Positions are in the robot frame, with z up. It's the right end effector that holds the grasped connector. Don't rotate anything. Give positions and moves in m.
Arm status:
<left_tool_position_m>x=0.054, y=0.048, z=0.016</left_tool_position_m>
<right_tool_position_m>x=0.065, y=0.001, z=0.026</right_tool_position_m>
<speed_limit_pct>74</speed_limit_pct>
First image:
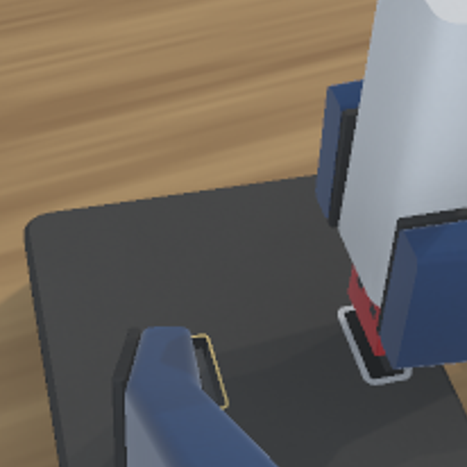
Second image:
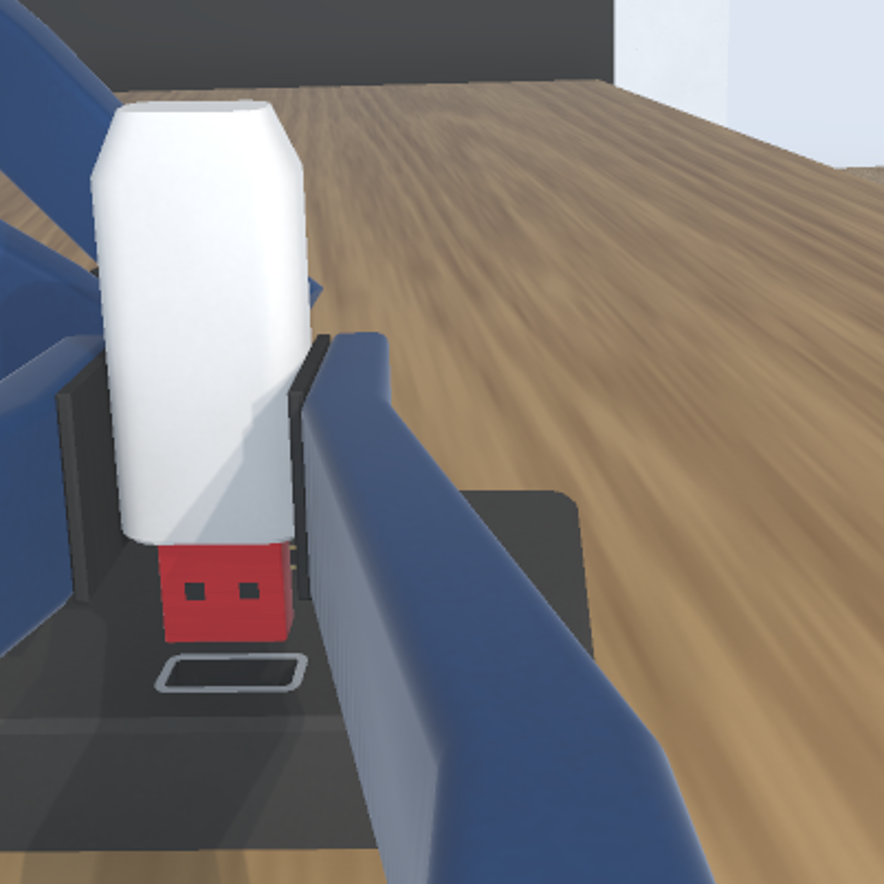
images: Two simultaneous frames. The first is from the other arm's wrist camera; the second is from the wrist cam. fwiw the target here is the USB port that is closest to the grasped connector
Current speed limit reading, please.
74%
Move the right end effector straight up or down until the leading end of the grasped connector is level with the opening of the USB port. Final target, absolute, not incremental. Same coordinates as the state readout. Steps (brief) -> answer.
Now at x=0.065, y=0.001, z=0.026
Move by x=0.000, y=0.000, z=-0.004
x: 0.065 + 0.000 = 0.065
y: 0.001 + 0.000 = 0.001
z: 0.026 - 0.004 = 0.022
Final answer: x=0.065, y=0.001, z=0.022
